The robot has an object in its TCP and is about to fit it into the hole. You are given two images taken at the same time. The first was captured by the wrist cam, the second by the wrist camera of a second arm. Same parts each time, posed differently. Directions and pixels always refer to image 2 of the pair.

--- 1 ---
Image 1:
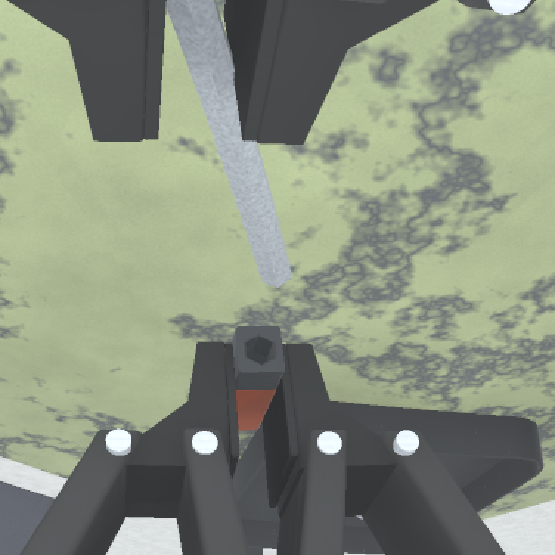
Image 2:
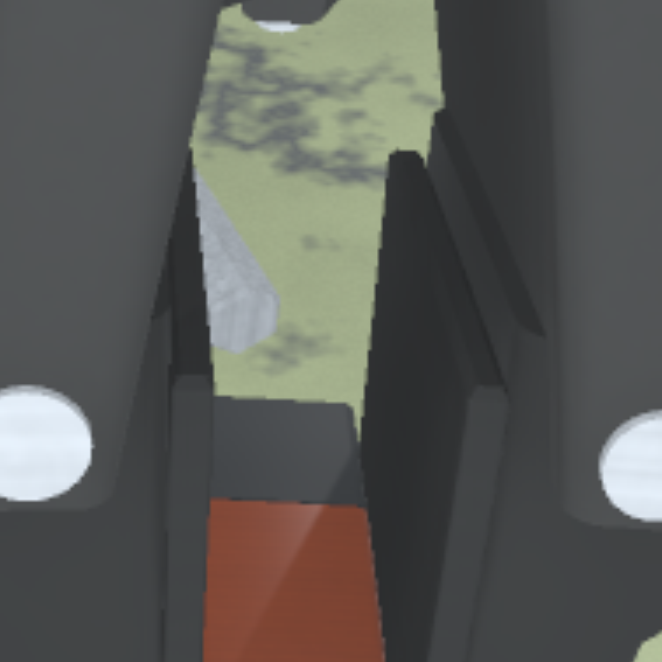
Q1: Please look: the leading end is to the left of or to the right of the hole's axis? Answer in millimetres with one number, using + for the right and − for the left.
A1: -0.5

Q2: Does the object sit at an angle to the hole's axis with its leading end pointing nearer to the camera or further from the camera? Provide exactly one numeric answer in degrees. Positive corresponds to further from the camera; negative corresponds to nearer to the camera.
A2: 4

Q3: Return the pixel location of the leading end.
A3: (243,323)

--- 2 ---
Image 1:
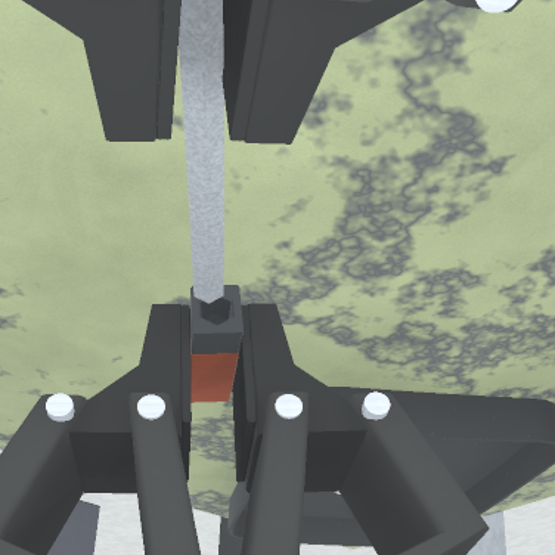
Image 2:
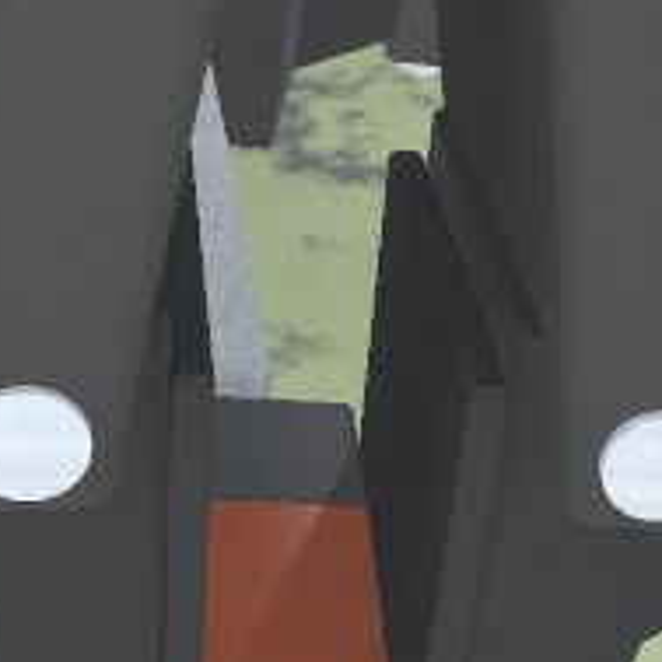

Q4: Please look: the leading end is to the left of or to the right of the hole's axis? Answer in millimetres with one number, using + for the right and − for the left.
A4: -1.7

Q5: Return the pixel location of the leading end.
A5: (227,402)

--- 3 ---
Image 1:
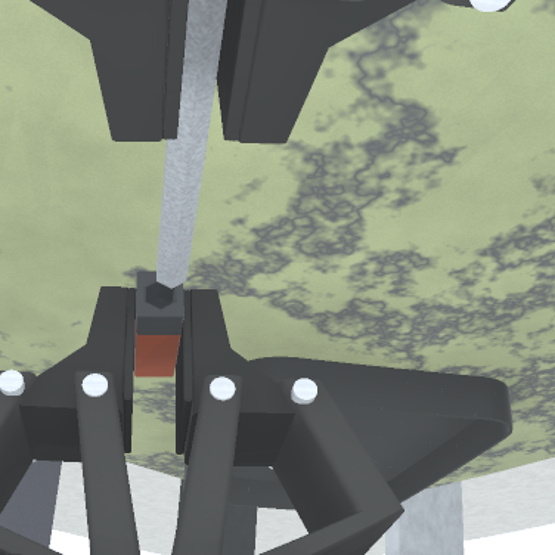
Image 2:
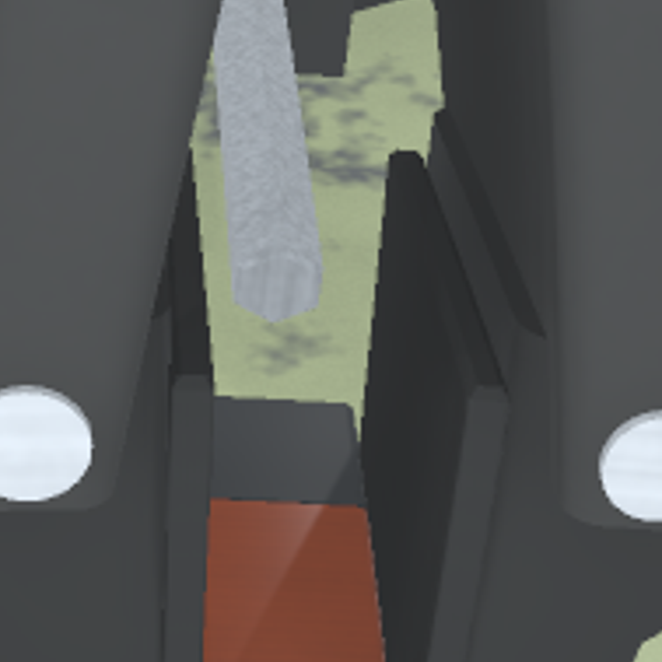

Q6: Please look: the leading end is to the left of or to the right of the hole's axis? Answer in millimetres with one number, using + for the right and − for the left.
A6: 1.8

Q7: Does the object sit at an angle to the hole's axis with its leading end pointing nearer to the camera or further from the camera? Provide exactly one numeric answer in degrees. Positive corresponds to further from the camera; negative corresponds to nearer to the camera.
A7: 0

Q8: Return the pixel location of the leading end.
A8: (278,289)

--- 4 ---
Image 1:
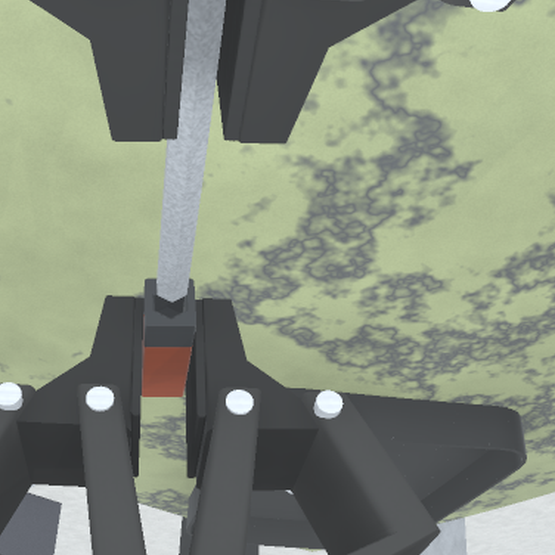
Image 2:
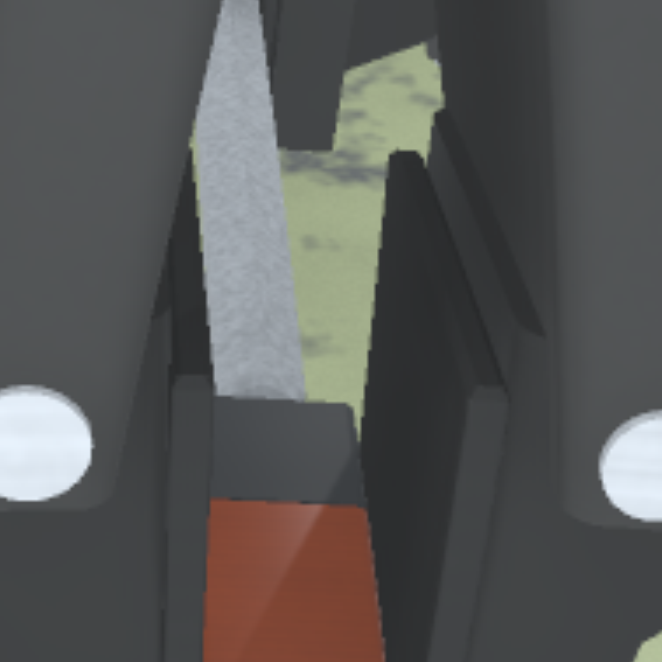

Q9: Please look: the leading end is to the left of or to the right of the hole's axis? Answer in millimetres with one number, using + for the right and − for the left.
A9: 0.0

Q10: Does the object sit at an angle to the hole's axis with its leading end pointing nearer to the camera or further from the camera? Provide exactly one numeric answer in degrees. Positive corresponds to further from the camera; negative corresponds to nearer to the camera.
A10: 0

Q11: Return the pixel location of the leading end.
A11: (259,416)

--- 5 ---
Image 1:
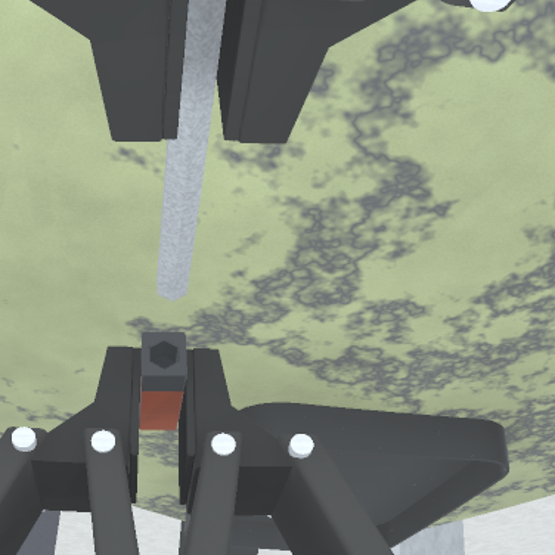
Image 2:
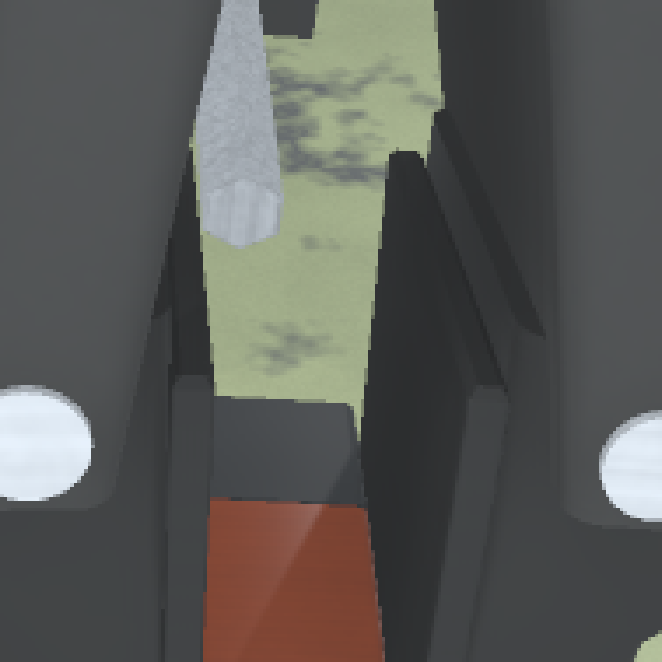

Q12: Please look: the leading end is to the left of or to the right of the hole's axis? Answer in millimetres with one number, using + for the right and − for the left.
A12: 0.0

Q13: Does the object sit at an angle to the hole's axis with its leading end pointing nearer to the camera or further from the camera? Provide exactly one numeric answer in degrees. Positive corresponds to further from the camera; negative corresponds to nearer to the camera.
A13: 0

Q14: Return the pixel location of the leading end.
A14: (242,217)
